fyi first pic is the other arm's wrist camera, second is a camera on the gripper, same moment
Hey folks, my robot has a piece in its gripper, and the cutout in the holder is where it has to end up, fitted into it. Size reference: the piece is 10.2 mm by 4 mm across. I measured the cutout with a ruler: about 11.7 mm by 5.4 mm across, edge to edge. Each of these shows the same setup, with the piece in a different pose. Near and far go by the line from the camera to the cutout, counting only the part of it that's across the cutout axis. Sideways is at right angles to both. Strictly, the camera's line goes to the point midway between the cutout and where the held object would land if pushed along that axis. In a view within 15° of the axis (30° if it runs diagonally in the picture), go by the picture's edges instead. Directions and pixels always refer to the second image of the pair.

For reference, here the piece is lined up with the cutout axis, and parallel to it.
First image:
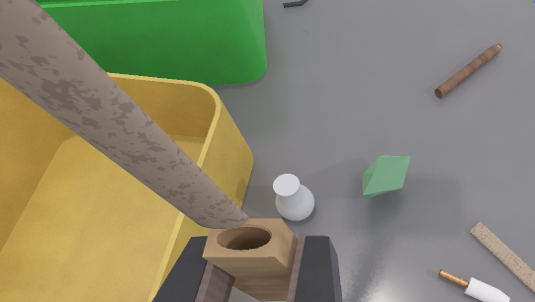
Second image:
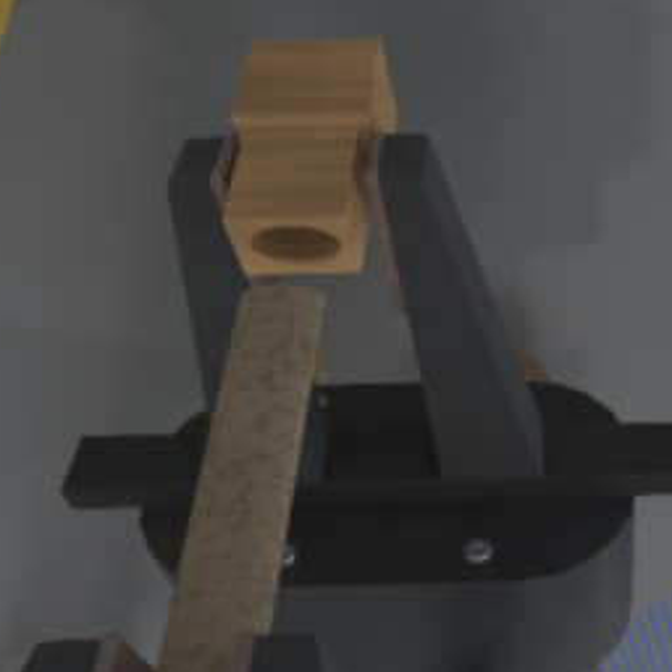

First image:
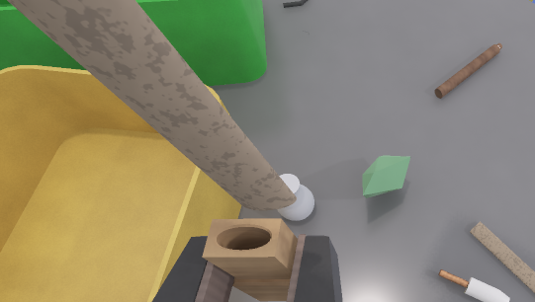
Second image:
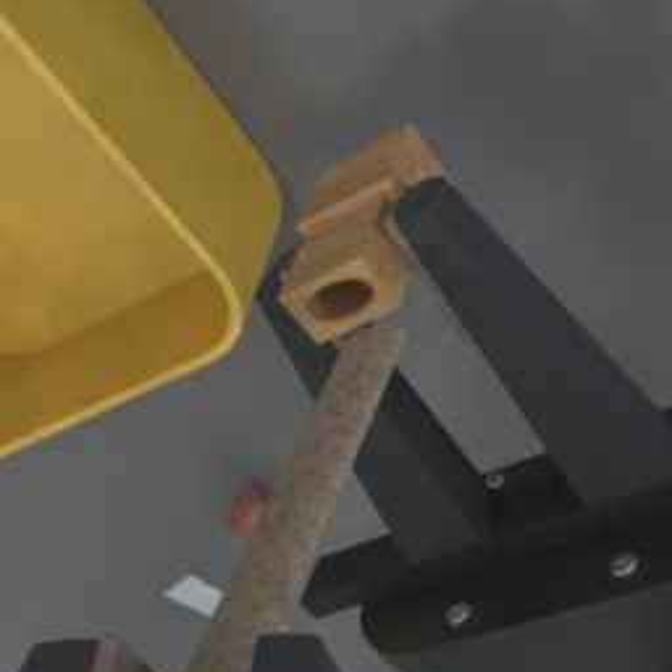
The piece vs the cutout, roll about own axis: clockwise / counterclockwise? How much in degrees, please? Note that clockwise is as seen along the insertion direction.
0°
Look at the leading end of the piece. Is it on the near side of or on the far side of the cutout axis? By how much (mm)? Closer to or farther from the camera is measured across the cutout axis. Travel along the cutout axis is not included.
Near side, 9.6 mm
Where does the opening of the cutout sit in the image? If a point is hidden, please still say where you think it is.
(338, 302)

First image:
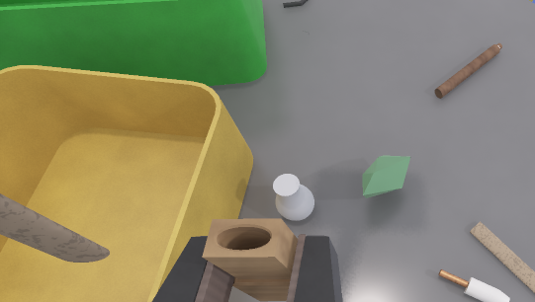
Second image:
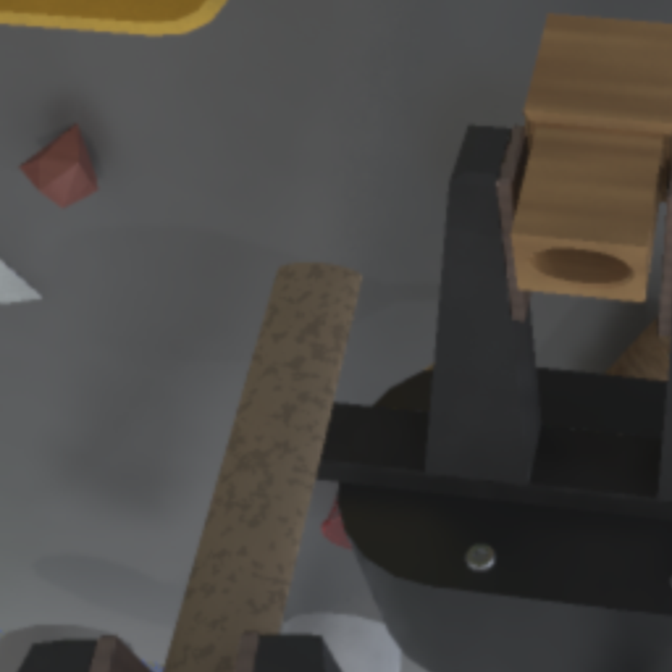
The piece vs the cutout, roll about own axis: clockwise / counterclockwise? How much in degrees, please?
0°
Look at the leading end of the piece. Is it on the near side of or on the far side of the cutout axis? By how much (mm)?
Far side, 14.1 mm
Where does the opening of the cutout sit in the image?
(579, 269)

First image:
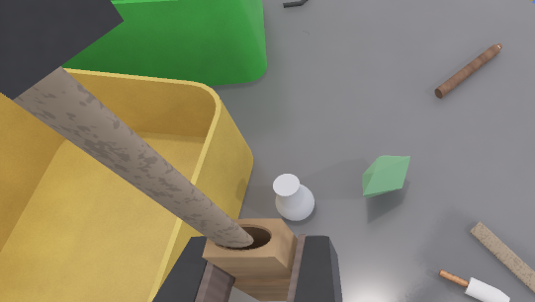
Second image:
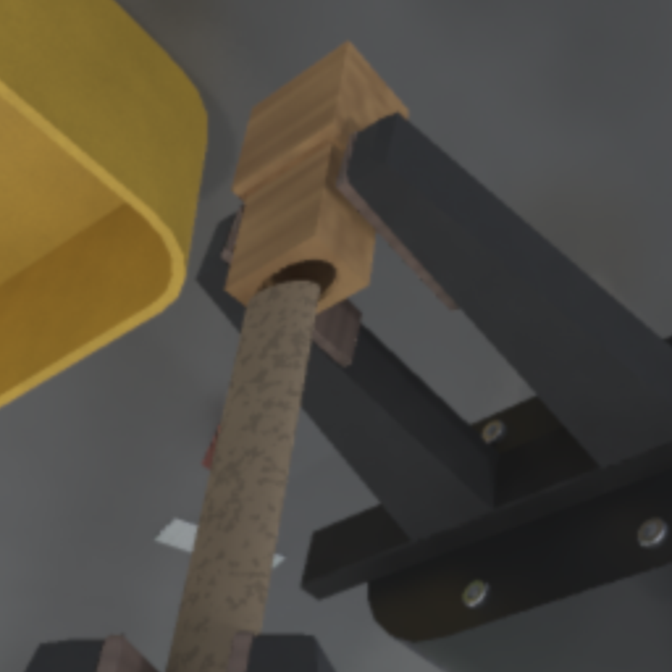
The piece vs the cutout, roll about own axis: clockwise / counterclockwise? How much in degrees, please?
Clockwise, 10°
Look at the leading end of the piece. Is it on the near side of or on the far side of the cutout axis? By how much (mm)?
Far side, 2.1 mm
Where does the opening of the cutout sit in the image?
(296, 287)

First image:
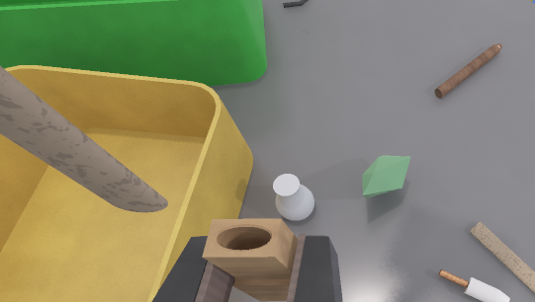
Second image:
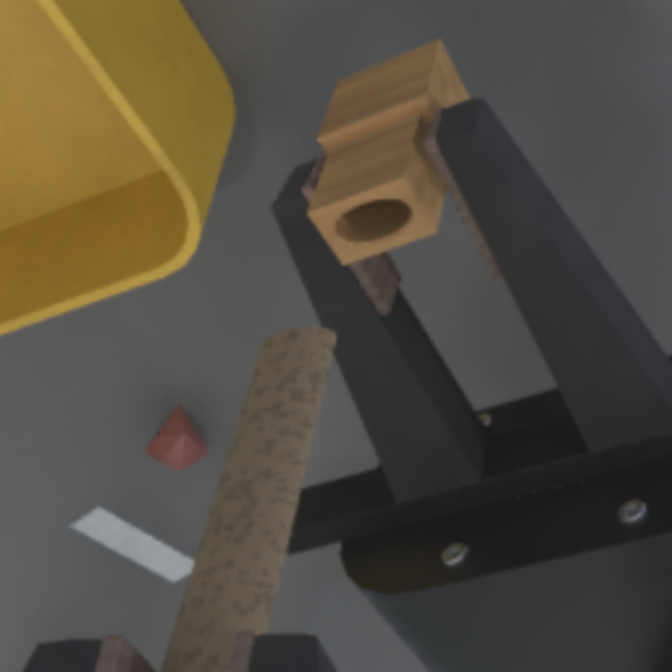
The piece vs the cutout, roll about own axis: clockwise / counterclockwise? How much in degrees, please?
Clockwise, 9°
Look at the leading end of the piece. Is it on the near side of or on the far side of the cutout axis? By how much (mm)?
Far side, 7.0 mm
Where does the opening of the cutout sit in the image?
(372, 223)

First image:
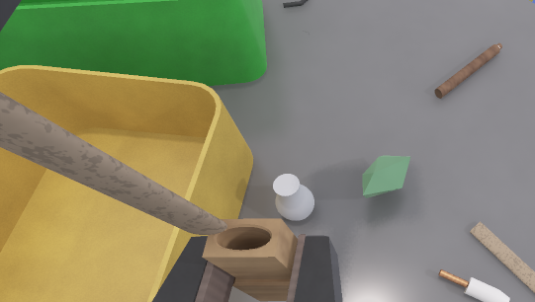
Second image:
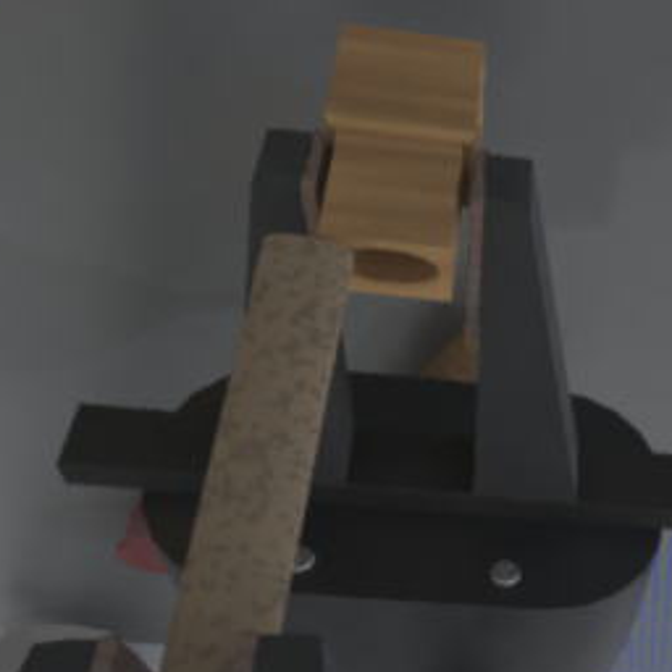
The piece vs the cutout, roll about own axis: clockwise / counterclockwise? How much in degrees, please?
Clockwise, 4°
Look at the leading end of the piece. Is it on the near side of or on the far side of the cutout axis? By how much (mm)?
Near side, 0.6 mm
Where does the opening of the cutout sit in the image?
(387, 268)
